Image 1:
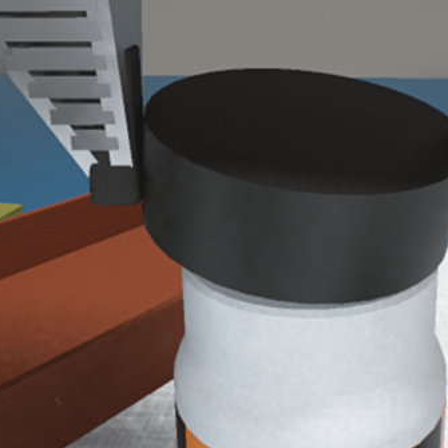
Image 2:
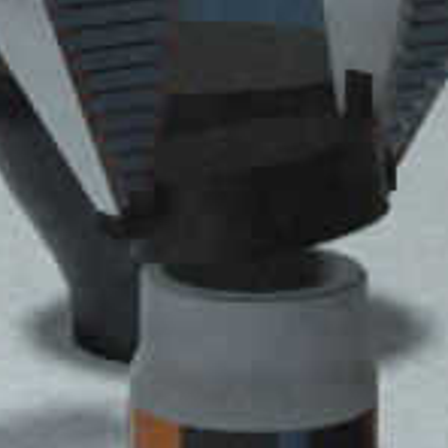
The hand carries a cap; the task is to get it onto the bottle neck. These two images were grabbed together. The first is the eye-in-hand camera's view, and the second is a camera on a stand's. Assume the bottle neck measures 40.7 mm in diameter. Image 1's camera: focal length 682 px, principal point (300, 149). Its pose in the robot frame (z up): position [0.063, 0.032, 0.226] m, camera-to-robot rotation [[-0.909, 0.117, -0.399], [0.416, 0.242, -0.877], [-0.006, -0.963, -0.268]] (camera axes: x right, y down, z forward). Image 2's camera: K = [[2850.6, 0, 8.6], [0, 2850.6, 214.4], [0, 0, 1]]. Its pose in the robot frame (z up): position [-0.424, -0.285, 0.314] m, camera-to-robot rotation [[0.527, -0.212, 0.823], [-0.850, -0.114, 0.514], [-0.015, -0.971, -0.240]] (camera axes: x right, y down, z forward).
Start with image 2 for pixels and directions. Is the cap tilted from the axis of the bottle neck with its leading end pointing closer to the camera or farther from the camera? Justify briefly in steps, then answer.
If it were straight, the cap would be seen about 76° from end-on
It's seen about 78° from end-on
Its rear end leans 78 - 76 = 2° farther from the camera, so its leading end points closer to the camera
So: closer

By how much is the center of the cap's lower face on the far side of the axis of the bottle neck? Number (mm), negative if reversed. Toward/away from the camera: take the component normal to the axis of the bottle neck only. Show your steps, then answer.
Image 2: leading end at (260, 230), bottle neck at (253, 268)
Image 1: leading end at (296, 212), bottle neck at (309, 249)
Let g be the gap along the axis, d the offset away from image 2's camera, and s the offset to the right in image 2
s ≈ 1.1 mm
In image 2 it looks 6.9 mm out along the axis: 0.97 g + 0.26 d = 6.9
In image 1 it looks -2.0 mm across the axis (right is positive): -0.61 d - 0.79 s = -2.0
Solving: g = 6.6 mm, d = 1.9 mm
So: 1.9

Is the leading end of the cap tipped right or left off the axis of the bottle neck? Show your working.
Leading end at (260, 230)
10 mm back along its center line: (250, 176)
If it were straight, that would be at (260, 175)
The difference has a component of 10.3 px left
At about 5.6 px/mm, that's 10.3 / 5.6 = 1.8 mm
Its rear end leans asin(1.8 / 10) = 10° that way, so its leading end points right
So: right
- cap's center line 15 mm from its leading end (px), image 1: (308, 123)
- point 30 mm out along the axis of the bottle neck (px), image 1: (309, 62)
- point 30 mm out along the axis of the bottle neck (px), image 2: (254, 105)
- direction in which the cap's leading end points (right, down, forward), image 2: [0.19, 0.96, 0.18]
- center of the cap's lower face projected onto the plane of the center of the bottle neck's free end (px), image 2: (260, 265)
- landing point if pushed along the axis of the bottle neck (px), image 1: (297, 251)

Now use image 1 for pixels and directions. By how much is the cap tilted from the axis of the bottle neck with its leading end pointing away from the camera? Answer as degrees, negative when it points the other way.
8

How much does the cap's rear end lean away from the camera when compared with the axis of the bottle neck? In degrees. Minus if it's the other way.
-8
